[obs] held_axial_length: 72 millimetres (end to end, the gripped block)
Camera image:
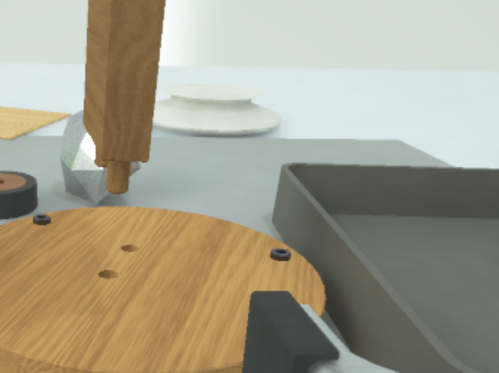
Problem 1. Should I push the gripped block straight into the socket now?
No. Tilt the gripped block's top 3° left, pivoting on its lower end. Twist it 28° clockwise, as seen from its top. Move the gripped block 3 mm right and 18 mm to the far side. Then slide it straight in.
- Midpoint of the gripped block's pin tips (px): (110, 177)
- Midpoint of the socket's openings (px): (119, 260)
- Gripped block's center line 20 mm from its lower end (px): (116, 85)
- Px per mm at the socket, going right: 3.4
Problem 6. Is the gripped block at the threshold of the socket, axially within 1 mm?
No
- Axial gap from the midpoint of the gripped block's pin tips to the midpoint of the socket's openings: 29 mm
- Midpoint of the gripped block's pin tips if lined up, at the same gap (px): (122, 158)
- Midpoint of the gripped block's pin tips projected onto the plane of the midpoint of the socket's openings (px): (107, 288)
